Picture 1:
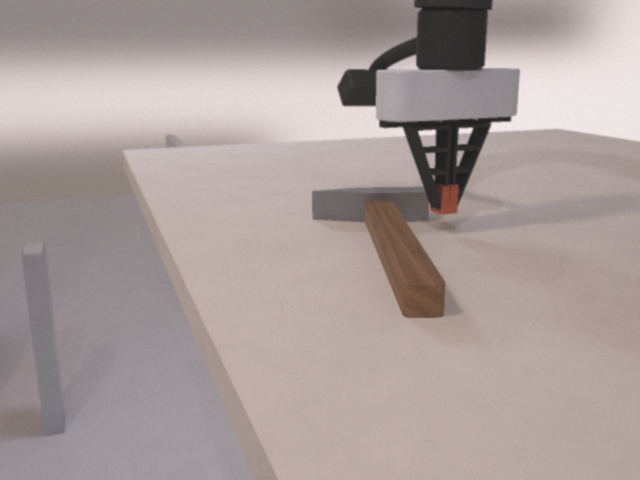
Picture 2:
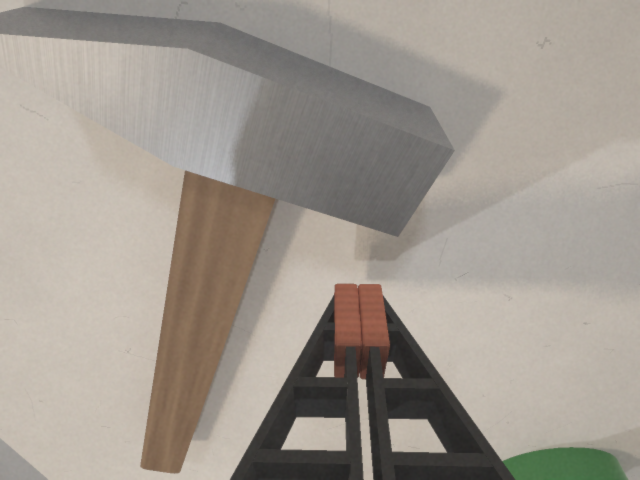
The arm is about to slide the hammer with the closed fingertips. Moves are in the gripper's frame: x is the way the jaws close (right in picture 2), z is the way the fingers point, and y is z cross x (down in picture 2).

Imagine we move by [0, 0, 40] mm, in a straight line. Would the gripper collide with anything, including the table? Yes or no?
Yes

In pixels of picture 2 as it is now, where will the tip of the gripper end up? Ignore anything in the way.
[351, 231]

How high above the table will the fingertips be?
-22 mm
